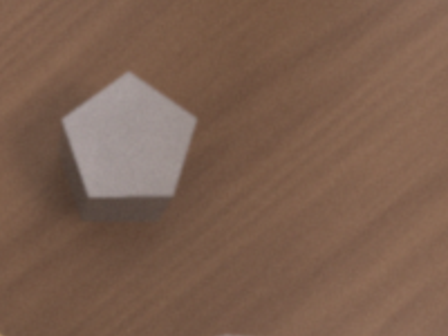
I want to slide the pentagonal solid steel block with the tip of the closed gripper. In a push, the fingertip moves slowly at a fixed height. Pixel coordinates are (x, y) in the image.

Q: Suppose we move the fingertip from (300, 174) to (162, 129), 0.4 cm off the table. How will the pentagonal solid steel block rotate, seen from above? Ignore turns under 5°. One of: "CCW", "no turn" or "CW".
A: CCW
